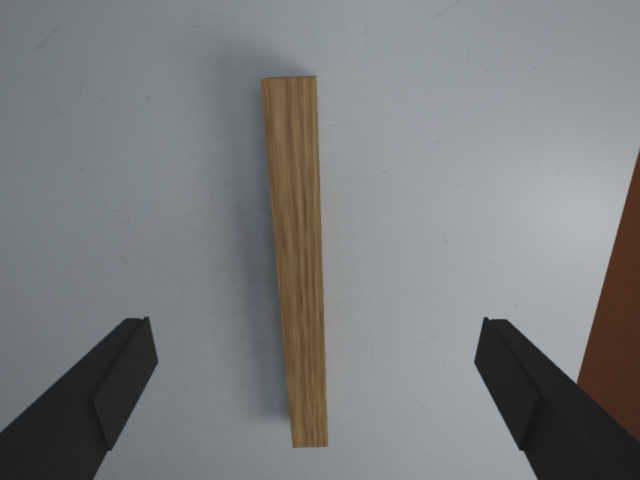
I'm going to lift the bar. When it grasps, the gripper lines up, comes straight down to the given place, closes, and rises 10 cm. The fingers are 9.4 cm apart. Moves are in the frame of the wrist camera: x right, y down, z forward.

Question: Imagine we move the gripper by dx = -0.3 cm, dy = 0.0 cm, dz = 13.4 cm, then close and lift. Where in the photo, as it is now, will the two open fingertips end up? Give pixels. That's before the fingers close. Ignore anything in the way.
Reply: (239, 285) and (387, 285)

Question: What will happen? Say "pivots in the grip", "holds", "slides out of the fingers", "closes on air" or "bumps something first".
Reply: holds
